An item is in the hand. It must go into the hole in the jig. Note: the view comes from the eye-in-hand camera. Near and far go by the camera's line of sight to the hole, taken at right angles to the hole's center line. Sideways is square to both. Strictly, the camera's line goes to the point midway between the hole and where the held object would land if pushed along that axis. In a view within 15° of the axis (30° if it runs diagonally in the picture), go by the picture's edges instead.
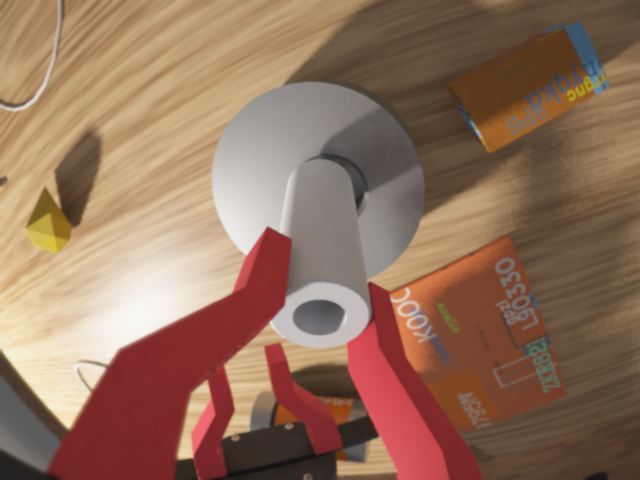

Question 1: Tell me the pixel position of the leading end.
(319, 189)

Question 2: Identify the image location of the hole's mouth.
(329, 191)

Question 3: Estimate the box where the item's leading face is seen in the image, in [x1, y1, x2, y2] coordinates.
[287, 159, 352, 216]

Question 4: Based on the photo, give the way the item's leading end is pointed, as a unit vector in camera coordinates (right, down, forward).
[0.00, -0.59, 0.81]

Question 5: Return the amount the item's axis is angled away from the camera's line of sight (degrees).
28

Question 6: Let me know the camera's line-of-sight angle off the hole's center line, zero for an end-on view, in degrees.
22

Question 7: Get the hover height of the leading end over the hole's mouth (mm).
4.7

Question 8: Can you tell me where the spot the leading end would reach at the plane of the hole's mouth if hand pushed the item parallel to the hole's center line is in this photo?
(321, 185)

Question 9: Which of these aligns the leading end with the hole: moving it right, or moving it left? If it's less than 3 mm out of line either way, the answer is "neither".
right

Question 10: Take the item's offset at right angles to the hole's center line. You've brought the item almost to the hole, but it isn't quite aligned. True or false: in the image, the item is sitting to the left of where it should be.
True

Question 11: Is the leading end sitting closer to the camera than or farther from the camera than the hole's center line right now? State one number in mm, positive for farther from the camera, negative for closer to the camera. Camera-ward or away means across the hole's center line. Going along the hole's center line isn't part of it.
-0.6

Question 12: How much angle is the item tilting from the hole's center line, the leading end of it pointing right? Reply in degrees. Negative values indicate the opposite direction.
-15

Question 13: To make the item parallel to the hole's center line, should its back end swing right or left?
left

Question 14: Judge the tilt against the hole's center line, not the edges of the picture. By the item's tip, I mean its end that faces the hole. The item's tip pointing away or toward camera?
toward
